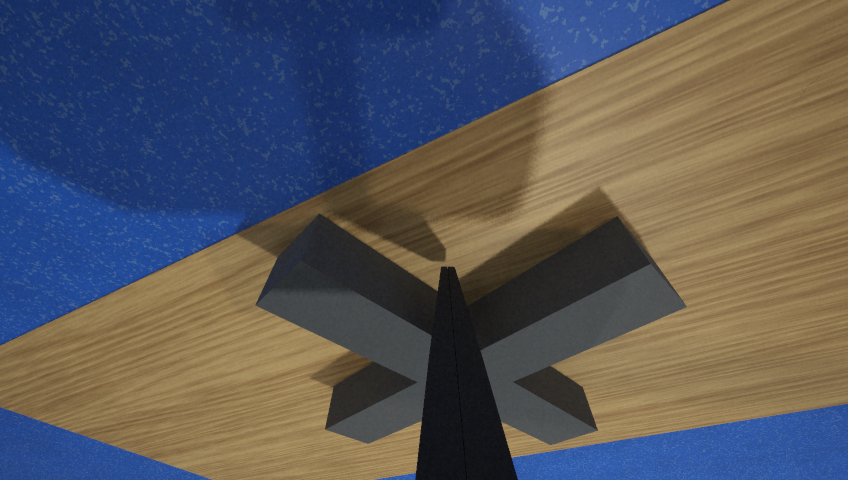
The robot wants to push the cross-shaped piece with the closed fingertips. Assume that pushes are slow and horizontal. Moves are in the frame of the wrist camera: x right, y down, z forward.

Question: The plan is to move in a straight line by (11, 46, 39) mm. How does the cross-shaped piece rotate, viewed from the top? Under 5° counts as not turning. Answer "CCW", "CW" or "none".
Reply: none
